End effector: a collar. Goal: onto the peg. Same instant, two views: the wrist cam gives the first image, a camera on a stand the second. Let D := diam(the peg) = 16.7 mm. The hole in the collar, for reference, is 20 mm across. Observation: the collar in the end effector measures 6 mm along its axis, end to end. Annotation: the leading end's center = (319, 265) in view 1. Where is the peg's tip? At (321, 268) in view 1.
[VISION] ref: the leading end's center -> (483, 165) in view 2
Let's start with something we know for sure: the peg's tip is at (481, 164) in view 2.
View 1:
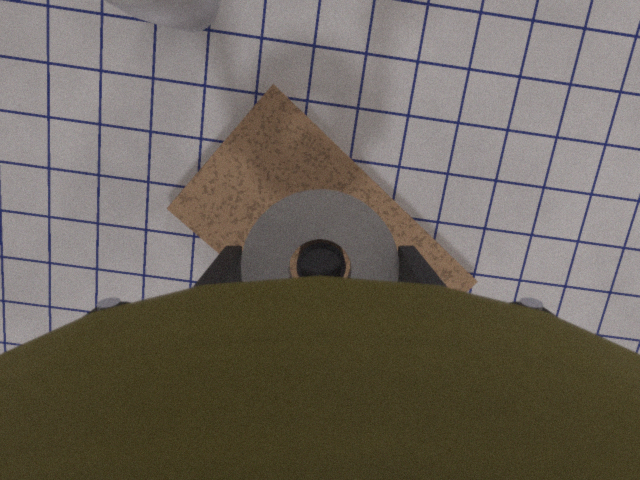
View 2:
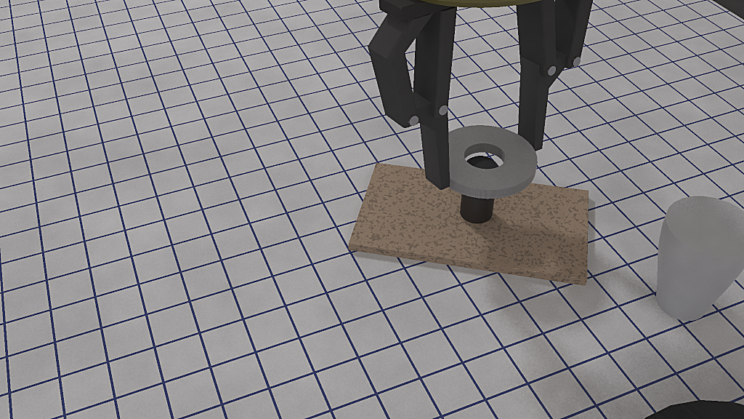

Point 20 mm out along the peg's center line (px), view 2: (485, 131)
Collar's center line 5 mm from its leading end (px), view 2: (484, 156)
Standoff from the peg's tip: 0.1 mm
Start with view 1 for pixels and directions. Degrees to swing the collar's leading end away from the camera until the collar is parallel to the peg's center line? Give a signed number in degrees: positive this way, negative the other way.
0
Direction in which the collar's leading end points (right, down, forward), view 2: [0.01, 0.74, 0.67]
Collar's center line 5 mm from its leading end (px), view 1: (319, 269)
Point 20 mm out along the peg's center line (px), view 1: (321, 288)
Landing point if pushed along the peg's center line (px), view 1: (319, 264)
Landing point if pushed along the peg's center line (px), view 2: (483, 165)
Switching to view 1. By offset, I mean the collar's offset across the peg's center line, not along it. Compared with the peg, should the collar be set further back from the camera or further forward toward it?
Further back
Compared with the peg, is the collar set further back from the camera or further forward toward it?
Further forward
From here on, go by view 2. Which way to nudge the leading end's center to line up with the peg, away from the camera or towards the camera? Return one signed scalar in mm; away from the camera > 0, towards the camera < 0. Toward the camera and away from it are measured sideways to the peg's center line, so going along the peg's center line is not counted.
0.6
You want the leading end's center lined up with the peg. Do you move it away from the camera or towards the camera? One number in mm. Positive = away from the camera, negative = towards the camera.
0.6
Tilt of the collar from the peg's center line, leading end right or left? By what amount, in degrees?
0°
